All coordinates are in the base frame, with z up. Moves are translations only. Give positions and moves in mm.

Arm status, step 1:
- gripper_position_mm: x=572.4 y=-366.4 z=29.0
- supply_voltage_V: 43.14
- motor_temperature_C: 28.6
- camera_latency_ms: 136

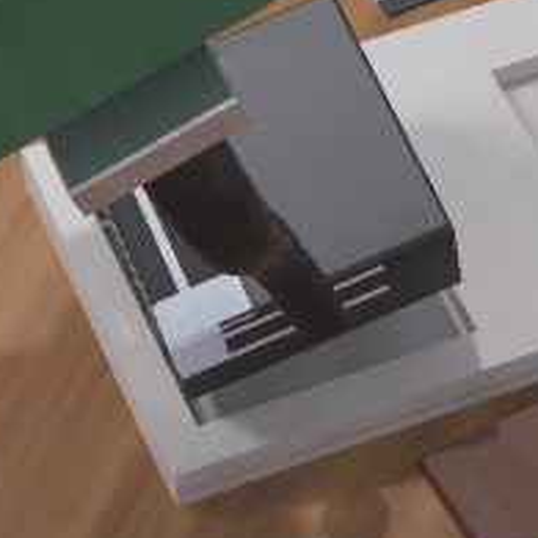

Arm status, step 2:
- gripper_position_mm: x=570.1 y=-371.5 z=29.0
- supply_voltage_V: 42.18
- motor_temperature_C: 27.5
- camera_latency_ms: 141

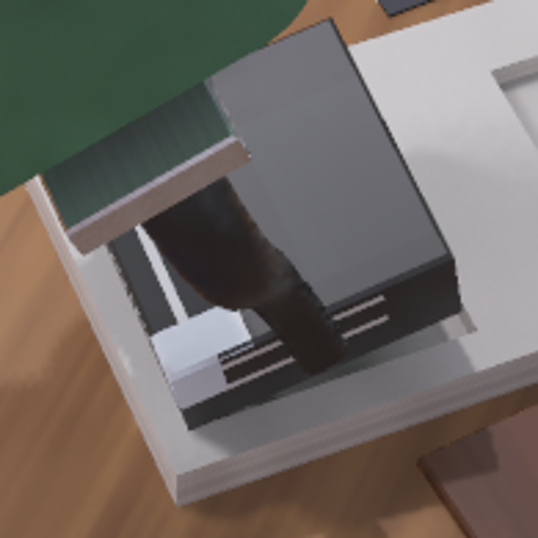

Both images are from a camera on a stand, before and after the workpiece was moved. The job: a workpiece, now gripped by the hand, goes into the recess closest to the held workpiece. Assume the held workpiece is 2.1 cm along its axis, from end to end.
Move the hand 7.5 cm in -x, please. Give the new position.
x=495.1 y=-371.5 z=29.0
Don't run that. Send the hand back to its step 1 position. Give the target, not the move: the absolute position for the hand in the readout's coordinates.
x=572.4 y=-366.4 z=29.0
